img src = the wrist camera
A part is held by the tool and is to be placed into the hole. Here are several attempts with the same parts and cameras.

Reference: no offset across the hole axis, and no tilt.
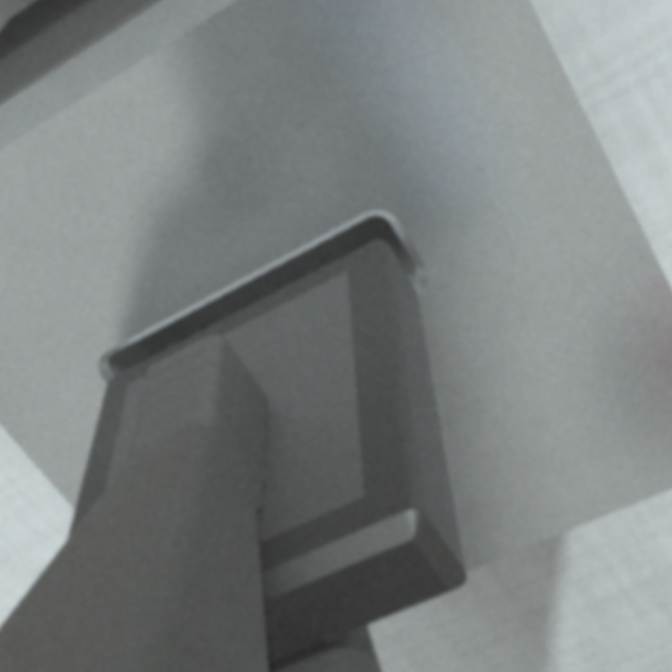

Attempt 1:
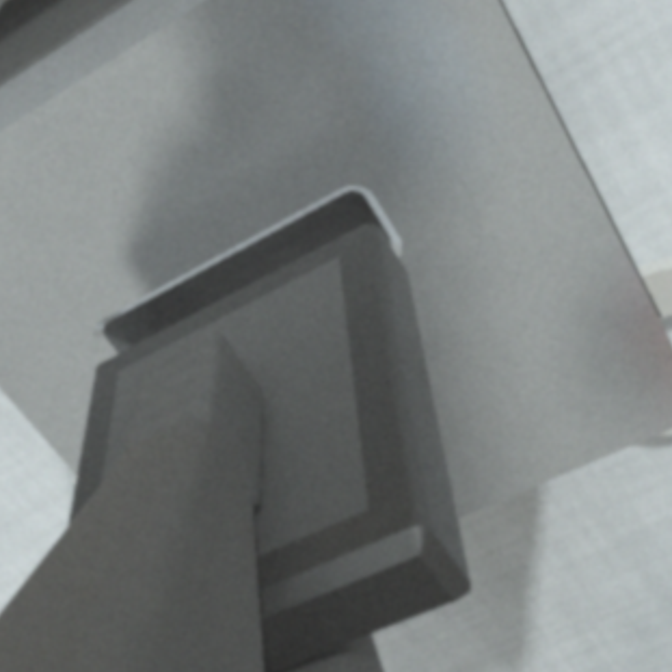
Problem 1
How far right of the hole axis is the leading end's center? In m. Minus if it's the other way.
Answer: +0.0006
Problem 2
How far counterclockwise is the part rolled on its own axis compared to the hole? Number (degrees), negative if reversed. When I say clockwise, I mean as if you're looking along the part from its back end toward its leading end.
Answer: 0
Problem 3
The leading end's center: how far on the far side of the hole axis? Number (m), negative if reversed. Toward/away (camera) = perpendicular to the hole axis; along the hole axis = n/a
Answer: -0.0038
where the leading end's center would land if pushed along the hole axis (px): [249, 266]

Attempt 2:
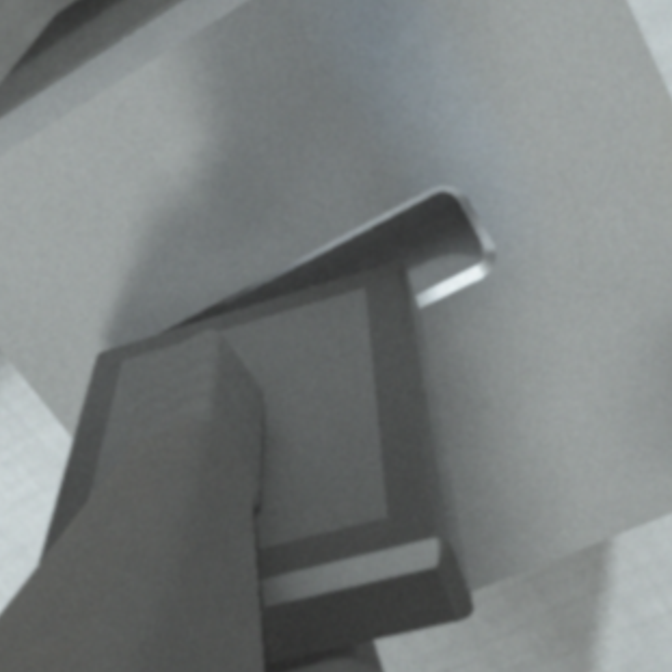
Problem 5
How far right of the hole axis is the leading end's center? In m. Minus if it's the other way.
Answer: -0.0065
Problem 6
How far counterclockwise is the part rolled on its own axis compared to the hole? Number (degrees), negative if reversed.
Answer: -12
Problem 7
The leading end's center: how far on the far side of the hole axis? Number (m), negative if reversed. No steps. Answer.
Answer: +0.0037
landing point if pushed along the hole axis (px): [256, 331]

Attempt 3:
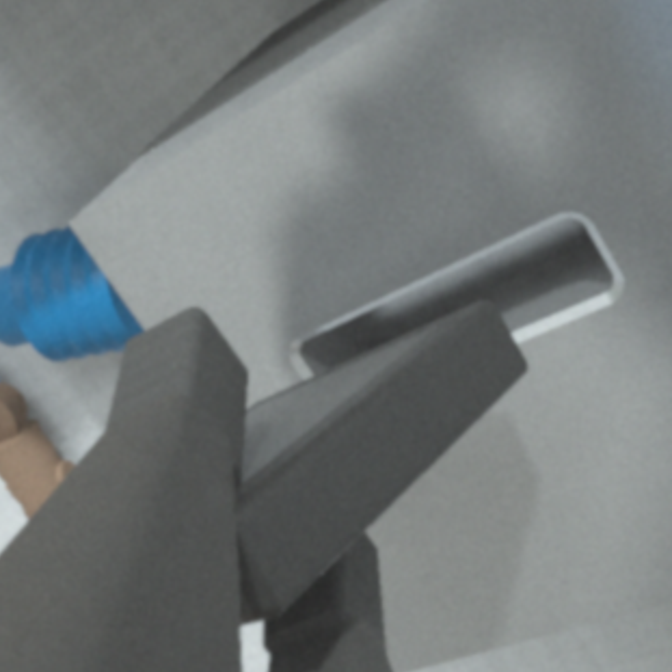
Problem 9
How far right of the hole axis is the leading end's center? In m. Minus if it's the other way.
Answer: -0.0037
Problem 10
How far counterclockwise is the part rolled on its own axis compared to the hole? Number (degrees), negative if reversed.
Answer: +3
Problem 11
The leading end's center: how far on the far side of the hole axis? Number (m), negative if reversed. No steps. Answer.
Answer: +0.0049
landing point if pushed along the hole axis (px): [400, 345]

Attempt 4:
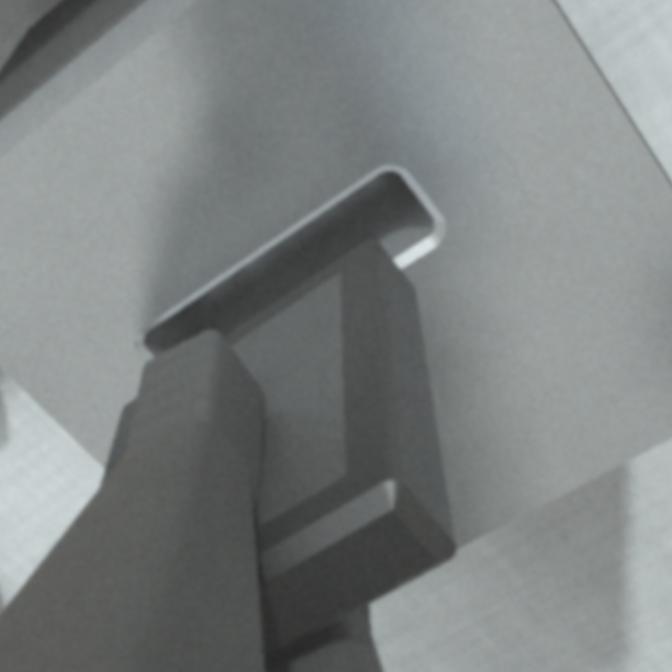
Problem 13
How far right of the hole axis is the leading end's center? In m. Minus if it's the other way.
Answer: -0.0020
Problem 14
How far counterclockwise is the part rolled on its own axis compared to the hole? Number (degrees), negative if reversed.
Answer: +1
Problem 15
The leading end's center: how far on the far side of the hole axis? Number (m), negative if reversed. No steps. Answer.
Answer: +0.0035
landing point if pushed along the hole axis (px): [265, 315]

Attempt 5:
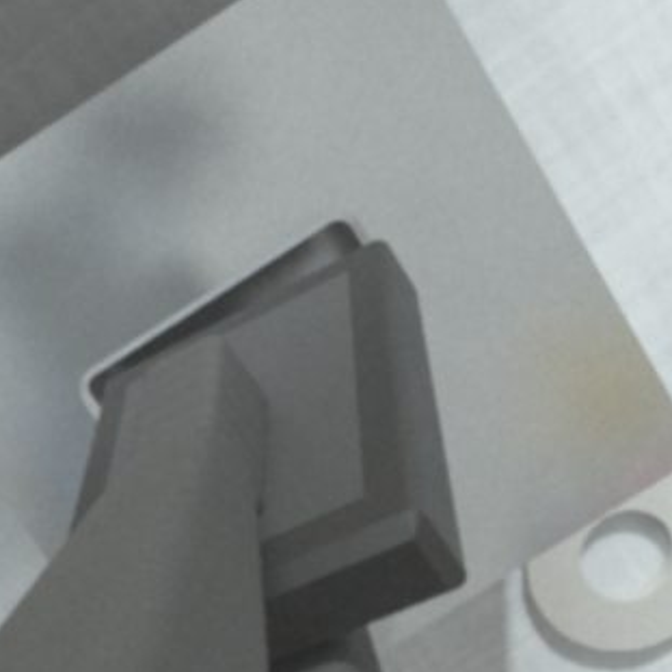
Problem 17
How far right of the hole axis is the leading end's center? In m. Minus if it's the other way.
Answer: +0.0018
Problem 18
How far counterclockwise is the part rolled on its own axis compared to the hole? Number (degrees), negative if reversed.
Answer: 0
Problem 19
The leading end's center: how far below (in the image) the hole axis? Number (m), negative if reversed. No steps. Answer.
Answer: -0.0013
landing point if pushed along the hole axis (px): [249, 322]

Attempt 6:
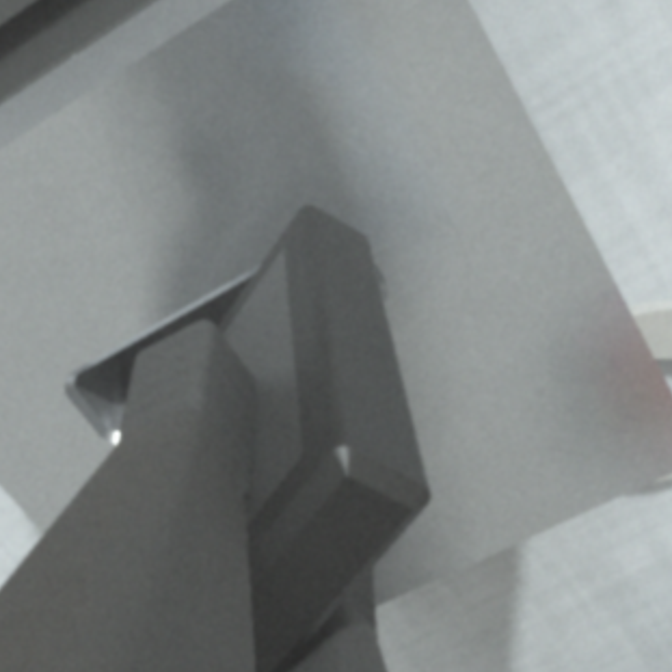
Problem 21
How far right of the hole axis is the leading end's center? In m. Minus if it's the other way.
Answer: +0.0030
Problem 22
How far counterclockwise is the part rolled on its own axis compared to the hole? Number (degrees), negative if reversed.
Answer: +26
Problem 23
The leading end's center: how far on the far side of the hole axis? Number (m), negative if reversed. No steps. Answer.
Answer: -0.0015
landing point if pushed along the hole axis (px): [247, 329]

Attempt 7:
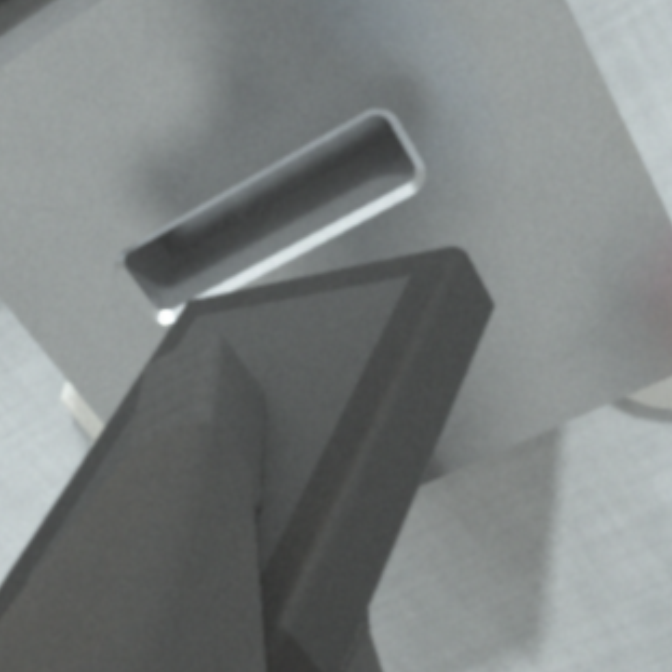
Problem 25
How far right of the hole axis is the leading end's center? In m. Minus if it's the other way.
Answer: +0.0076
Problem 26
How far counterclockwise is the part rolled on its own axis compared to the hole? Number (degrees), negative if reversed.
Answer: -2
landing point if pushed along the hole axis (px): [329, 223]
